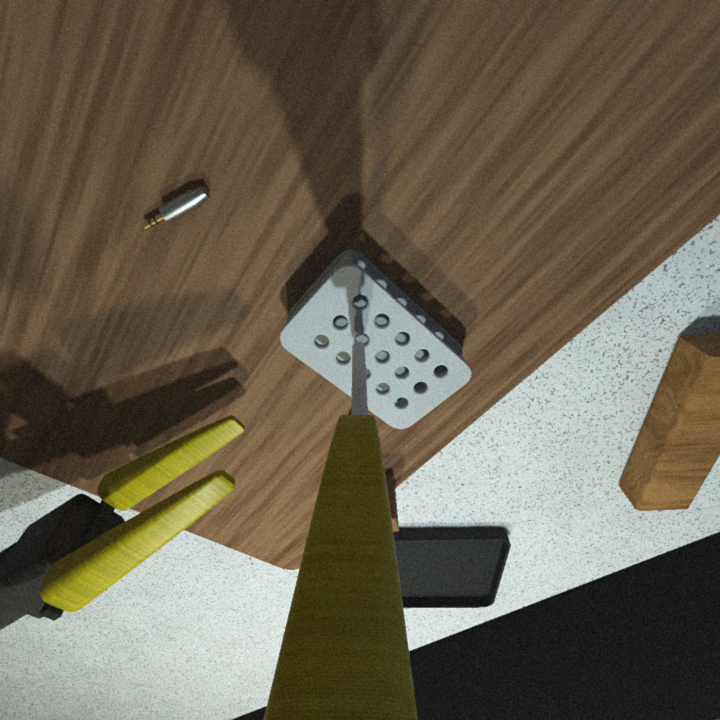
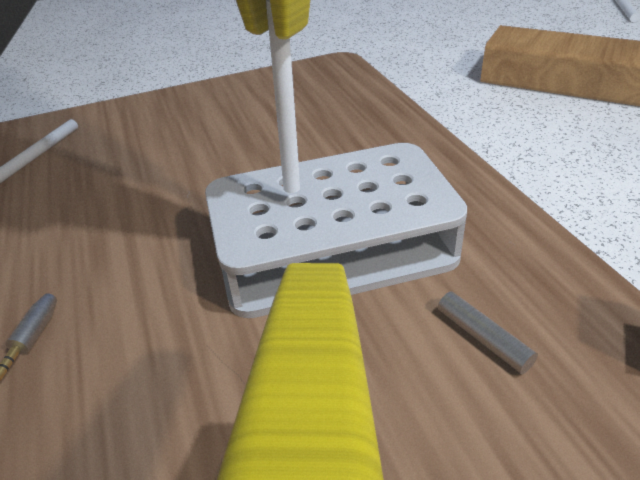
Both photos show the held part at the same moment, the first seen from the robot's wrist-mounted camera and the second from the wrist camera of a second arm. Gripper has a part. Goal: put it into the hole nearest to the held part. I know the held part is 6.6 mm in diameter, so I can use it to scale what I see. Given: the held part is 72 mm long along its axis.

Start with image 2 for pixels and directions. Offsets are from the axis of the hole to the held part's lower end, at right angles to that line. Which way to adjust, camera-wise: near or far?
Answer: Far.
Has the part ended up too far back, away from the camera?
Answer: No
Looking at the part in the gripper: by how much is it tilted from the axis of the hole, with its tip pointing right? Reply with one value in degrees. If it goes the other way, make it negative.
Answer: -1
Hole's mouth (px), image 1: [362, 340]
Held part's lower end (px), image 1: [358, 346]
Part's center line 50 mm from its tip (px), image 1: [359, 409]
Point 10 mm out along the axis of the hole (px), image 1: [361, 349]
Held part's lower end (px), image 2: [291, 188]
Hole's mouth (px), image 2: [295, 200]
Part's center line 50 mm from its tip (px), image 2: [281, 65]
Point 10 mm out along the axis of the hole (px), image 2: [293, 180]
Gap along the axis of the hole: 7.2 mm
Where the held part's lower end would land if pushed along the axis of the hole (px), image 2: [293, 202]
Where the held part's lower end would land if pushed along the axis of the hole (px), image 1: [358, 340]
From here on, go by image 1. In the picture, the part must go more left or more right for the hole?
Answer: More right
